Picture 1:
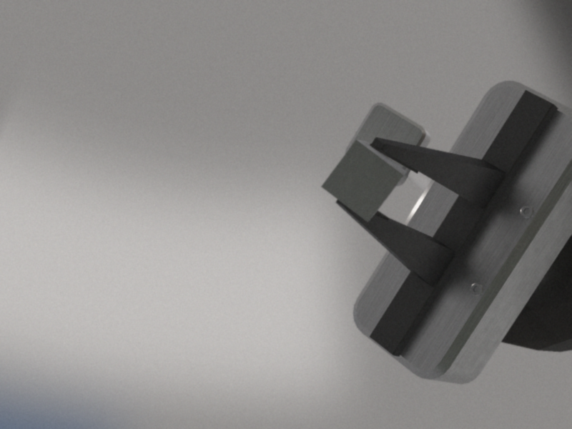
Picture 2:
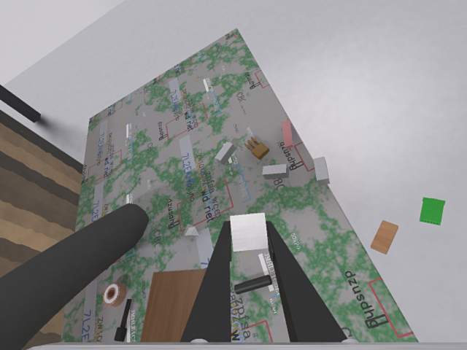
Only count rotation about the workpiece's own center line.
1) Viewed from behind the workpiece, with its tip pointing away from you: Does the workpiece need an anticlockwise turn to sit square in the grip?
no
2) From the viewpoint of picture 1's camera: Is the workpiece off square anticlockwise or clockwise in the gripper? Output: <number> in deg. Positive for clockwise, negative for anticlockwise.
+5
